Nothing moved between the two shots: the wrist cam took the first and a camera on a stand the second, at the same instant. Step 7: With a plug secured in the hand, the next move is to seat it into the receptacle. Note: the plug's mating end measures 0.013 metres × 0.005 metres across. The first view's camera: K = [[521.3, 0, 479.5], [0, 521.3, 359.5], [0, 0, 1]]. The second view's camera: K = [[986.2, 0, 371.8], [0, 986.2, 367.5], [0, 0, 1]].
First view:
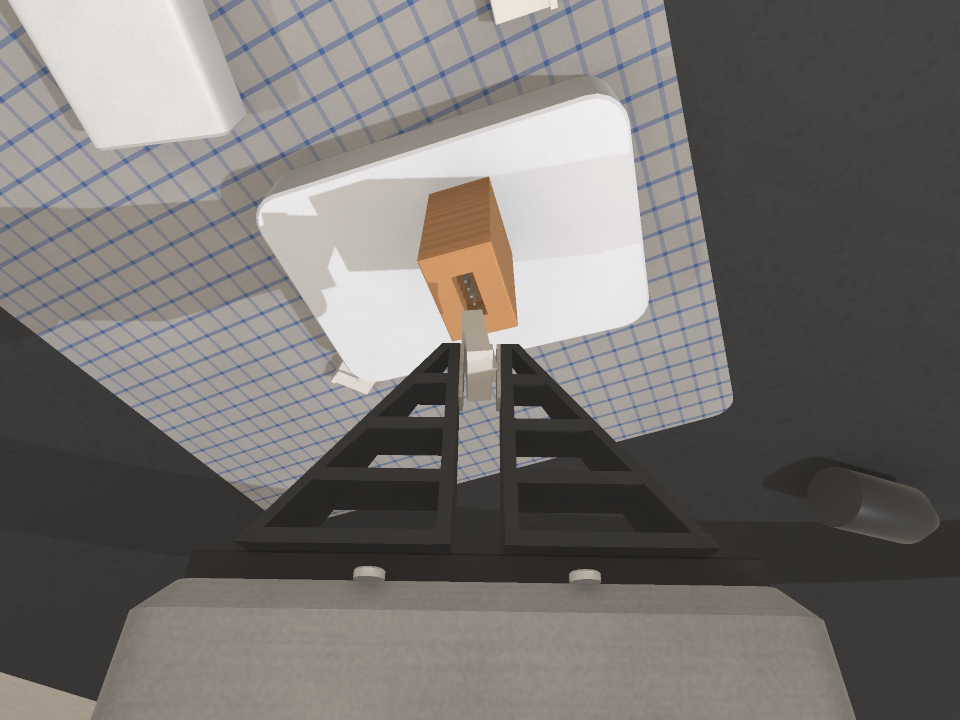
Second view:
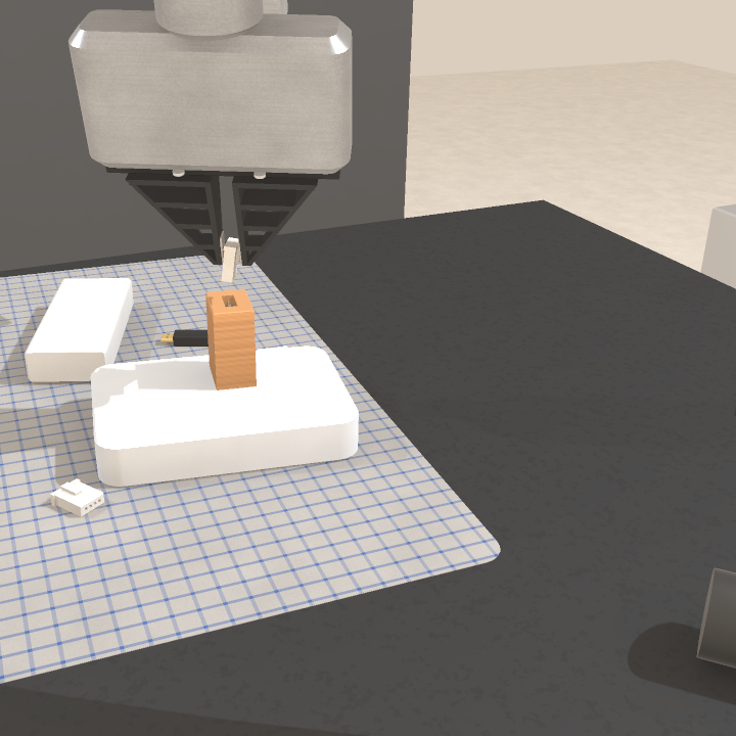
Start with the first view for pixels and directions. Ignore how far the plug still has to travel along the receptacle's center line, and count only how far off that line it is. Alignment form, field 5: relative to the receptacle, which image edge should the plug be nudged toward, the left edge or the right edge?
Left edge
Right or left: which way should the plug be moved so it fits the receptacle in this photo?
left
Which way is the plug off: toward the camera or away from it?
Away from the camera, 1.9 mm.
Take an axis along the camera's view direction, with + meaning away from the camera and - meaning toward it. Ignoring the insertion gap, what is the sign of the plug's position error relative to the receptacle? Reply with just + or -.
+
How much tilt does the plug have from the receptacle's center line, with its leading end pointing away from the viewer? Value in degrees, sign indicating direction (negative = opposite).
3
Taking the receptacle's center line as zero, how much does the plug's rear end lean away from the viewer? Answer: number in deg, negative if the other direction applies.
-3
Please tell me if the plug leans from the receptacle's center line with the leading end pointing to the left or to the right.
Left
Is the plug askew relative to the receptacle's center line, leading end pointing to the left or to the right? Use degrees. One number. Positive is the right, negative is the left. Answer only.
-7
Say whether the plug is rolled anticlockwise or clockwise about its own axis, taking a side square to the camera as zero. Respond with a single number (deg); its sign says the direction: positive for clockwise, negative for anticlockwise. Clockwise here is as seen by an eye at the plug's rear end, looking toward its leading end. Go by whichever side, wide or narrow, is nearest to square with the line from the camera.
8
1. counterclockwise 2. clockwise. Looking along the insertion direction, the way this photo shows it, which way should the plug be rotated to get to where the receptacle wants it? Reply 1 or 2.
1
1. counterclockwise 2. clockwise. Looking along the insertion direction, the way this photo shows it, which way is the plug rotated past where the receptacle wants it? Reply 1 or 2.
2
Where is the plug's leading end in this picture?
(471, 331)
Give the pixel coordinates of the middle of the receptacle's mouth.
(470, 296)
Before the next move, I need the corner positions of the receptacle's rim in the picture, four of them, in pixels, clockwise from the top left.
(450, 277), (472, 271), (488, 314), (467, 319)
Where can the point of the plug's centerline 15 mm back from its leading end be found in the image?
(478, 370)
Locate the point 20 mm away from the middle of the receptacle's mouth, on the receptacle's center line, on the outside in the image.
(468, 345)
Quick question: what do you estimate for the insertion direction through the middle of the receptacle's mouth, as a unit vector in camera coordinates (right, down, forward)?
[0.00, -0.67, 0.75]
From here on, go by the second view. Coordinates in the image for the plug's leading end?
(229, 278)
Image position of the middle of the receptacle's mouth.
(229, 300)
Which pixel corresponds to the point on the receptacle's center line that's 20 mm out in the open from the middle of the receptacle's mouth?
(227, 260)
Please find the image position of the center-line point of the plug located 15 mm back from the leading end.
(232, 247)
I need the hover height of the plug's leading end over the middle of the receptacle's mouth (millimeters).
12.3 mm
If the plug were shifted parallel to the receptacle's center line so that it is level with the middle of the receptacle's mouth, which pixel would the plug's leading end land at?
(230, 302)
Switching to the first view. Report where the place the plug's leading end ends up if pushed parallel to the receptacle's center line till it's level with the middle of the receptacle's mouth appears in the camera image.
(472, 302)
